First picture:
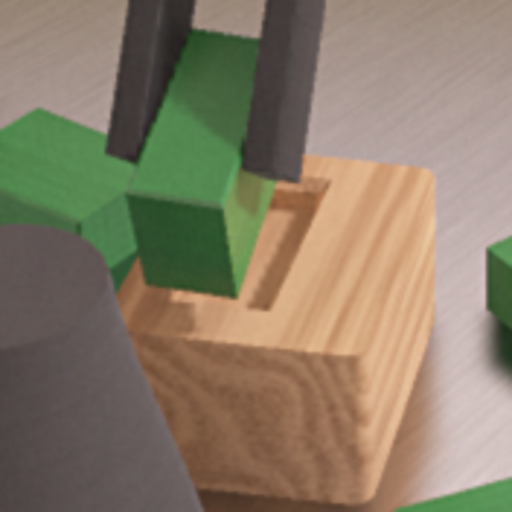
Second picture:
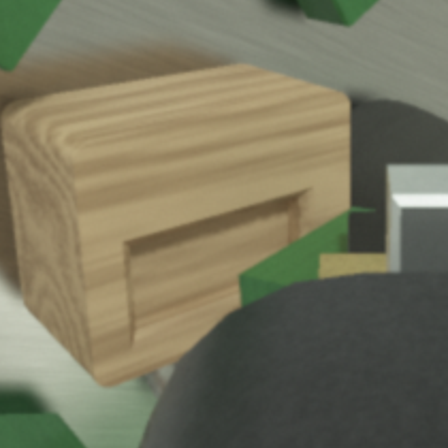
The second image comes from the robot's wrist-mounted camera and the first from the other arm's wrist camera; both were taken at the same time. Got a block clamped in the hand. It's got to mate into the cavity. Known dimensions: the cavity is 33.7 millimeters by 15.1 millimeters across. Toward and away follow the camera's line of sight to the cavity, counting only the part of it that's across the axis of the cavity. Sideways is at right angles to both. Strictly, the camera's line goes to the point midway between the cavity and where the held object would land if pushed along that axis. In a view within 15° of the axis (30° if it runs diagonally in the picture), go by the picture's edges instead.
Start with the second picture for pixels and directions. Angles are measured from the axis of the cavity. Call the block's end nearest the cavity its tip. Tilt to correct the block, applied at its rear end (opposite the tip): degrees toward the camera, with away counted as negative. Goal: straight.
11°

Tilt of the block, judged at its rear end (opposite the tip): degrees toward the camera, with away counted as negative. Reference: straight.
-11°

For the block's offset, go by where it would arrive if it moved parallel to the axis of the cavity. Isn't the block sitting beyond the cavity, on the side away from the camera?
Yes

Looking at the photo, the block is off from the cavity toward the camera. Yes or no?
No

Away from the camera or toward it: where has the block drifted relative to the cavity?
Away from it

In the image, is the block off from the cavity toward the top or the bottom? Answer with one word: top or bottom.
top

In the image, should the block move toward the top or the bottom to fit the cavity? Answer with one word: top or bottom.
bottom

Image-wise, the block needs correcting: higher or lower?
Lower

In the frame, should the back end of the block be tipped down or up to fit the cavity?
down

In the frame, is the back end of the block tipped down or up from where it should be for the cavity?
up

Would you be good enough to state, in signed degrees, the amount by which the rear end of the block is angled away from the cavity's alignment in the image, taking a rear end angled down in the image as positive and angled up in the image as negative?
-15°
